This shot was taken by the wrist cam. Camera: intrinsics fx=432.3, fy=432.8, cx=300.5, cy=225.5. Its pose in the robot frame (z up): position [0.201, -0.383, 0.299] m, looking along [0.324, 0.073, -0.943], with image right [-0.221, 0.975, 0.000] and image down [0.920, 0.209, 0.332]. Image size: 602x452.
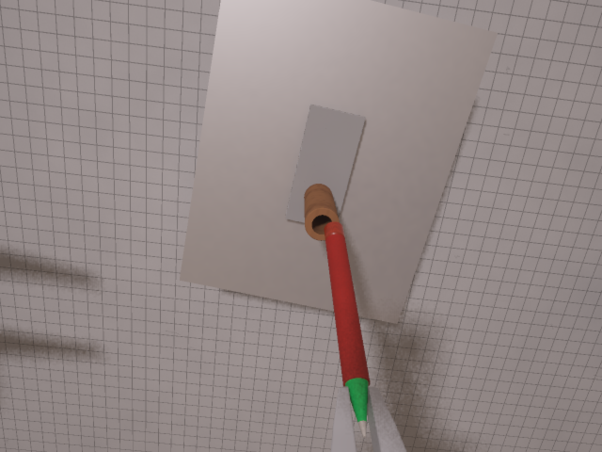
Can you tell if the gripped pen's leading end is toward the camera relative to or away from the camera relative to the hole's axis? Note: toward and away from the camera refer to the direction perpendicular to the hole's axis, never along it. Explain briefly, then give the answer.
Leading end at (333, 227), hole at (322, 224)
Gap along the axis ≈ 2.7 mm
Pushed straight in, it lands at (332, 225)
Its miss has a component of 2.6 px away from the camera
Scale that way ≈ 2.07 px/mm
Offset = 2.6 / 2.07 = 1.3 mm
=> Away
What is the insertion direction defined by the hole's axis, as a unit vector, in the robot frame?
[0.00, 0.00, -1.00]
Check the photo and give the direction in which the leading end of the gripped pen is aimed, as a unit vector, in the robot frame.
[-0.35, -0.12, -0.93]
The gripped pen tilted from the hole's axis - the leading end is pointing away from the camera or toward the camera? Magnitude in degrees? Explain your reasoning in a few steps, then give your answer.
If it were straight, the gripped pen would be seen about 20° from end-on
It's seen about 42° from end-on
Its tail end leans 42 - 20 = 22° away from the camera, so its leading end points toward the camera
=> Toward, 22 degrees
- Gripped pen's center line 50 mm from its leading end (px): (346, 318)
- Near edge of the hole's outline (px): (320, 215)
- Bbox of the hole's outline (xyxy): [311, 214, 332, 234]
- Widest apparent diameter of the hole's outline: 21 px
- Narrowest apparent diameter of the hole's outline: 20 px
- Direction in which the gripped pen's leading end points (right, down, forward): [-0.04, -0.65, 0.76]
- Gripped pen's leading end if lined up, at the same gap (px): (322, 226)
